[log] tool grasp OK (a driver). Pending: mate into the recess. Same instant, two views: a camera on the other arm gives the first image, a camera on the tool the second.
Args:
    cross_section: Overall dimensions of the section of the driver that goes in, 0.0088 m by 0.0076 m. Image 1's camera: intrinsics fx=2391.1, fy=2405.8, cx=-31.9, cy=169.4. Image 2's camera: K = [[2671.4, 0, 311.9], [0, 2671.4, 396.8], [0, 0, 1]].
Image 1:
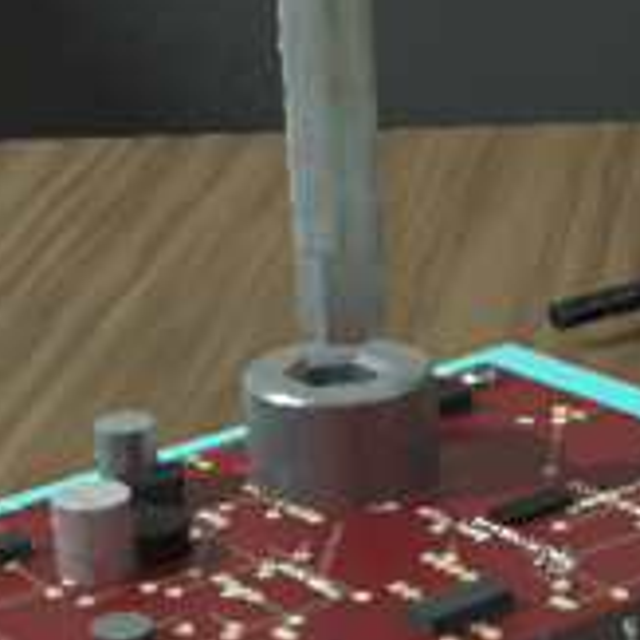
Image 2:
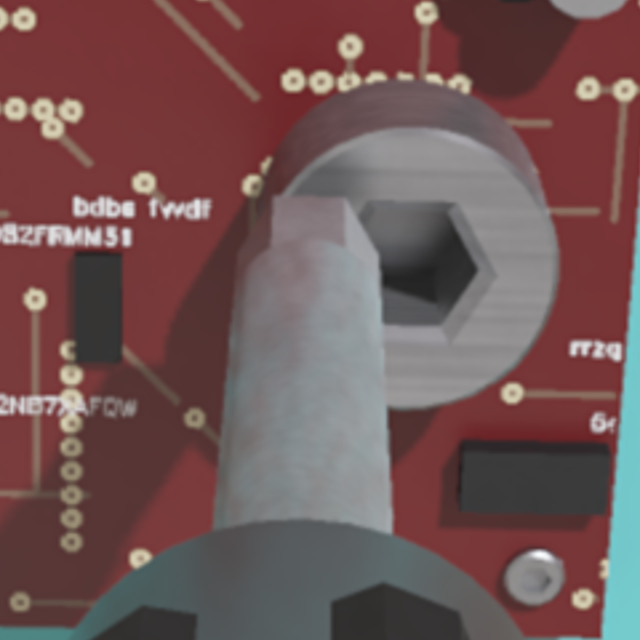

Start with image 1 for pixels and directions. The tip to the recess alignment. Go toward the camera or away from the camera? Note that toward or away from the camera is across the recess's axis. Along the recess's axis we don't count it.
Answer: away
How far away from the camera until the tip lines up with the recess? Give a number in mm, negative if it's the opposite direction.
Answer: +7.7
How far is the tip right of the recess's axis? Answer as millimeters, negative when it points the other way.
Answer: +1.0
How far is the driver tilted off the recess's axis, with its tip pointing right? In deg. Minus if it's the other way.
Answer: -1
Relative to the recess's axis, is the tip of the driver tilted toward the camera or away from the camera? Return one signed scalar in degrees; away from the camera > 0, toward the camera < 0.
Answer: +1
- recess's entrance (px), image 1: (337, 368)
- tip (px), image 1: (344, 334)
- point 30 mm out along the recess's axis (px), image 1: (315, 86)
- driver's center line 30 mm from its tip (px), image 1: (326, 41)
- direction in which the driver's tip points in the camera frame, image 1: [0.10, 0.96, 0.26]
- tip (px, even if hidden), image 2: (308, 251)
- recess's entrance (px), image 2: (409, 274)
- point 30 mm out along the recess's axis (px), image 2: (438, 464)
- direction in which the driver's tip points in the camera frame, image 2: [0.01, -0.39, 0.92]
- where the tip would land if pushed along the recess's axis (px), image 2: (306, 218)
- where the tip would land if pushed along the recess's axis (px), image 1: (348, 393)
